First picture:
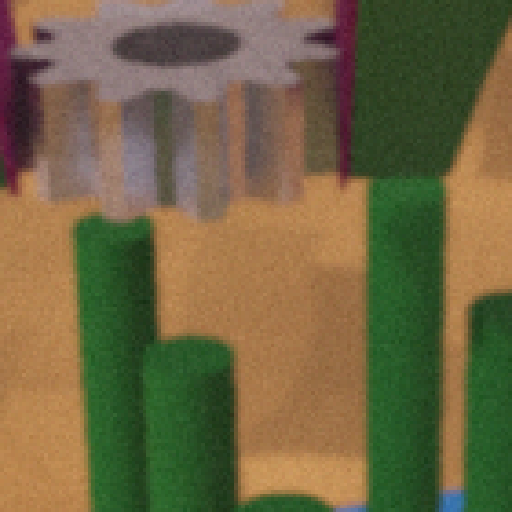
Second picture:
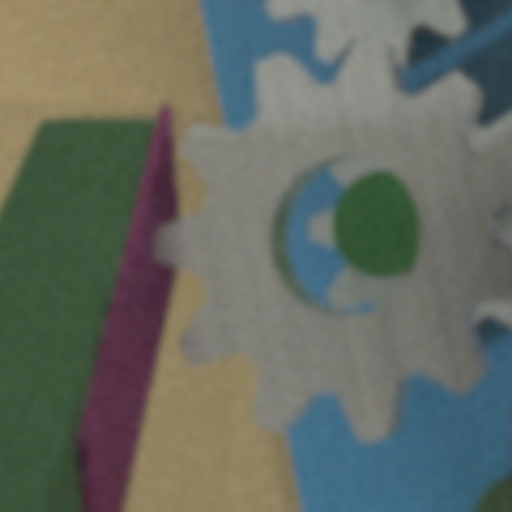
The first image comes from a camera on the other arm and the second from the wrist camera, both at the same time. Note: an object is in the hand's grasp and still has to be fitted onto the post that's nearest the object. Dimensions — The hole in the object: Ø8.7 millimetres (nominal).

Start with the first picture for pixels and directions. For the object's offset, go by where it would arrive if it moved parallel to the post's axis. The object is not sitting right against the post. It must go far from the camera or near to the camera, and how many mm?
Far from the camera, by 1 mm.

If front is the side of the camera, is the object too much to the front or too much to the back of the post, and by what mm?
Too much to the front, 1 mm.
